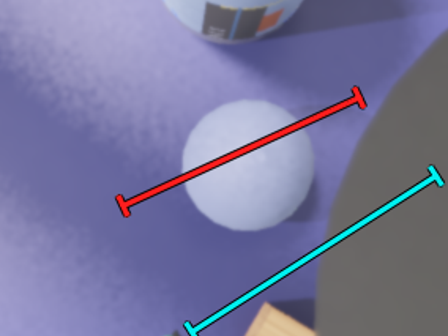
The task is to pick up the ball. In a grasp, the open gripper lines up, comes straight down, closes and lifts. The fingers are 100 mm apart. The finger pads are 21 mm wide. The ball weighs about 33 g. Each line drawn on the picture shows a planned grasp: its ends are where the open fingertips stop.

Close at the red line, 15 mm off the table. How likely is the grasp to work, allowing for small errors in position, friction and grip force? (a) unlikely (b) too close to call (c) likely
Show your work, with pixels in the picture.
Open fingertips: (123, 205) and (359, 97)
Way in: clear.
The fingers overlap it by 32 mm from their tips.
Width at the pads: 47 mm
Once gripped, the pads press on it head-on.
Weight: about 33 g
Center of mass: (247, 165), 6 mm horizontally from the middle of where it's gripped
The pads can hold that.
Answer: c
